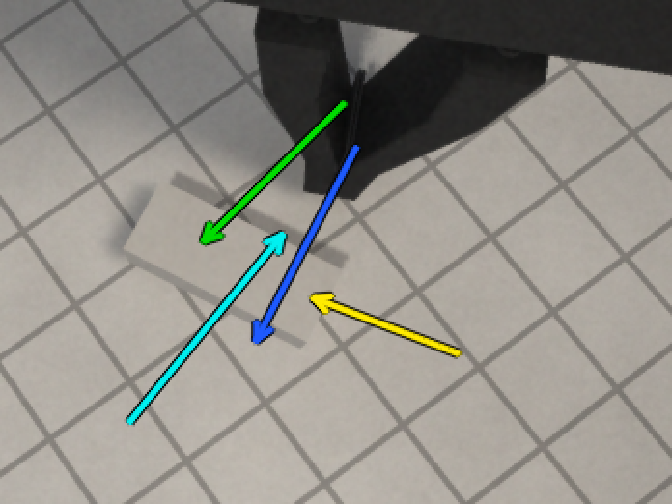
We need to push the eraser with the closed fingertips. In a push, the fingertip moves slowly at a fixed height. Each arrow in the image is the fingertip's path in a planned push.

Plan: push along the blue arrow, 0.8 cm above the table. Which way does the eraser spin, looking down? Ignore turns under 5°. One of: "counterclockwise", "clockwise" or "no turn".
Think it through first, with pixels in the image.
The push goes from [356, 147] to [256, 339].
In the image, it goes mostly down.
The center of mass is at [231, 265].
The push's line passes right of the center of mass.
Pushing down, right of the center of mass, turns it clockwise.
Answer: clockwise
